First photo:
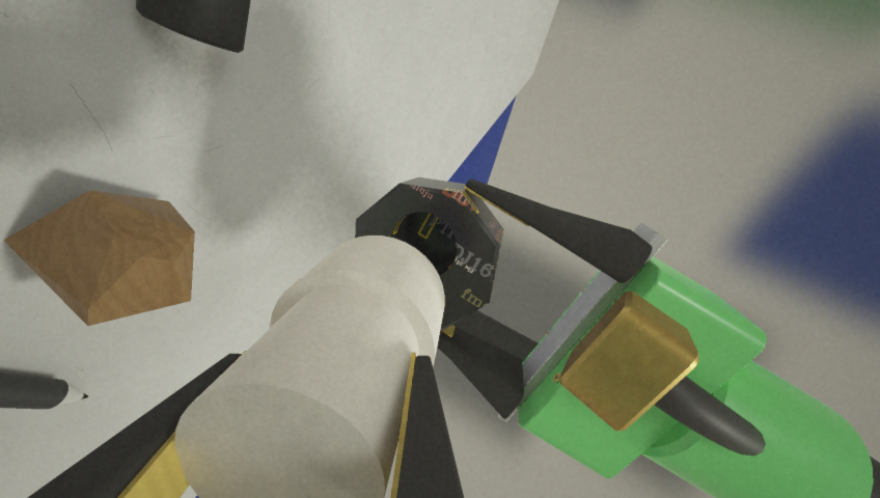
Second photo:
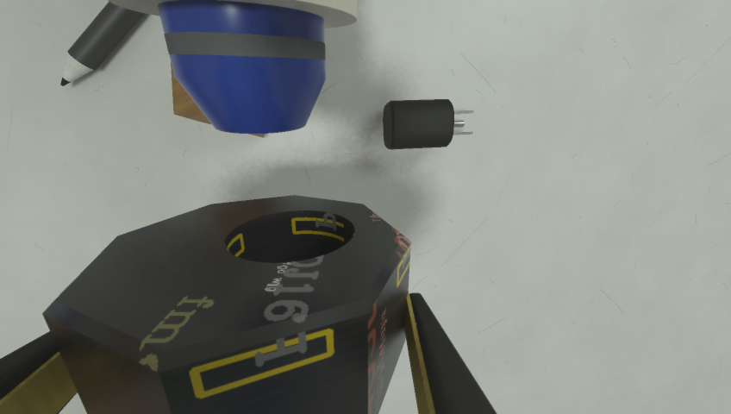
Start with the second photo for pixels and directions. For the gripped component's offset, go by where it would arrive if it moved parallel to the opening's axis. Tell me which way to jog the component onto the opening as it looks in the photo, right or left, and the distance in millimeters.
Right, 4.7 millimeters
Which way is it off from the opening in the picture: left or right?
Left
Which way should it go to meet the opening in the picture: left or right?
Right
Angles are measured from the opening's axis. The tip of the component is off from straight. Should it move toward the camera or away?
toward
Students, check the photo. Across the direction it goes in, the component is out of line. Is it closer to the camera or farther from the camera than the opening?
Farther
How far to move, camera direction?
3.5 mm toward the camera.
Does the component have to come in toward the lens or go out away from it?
in
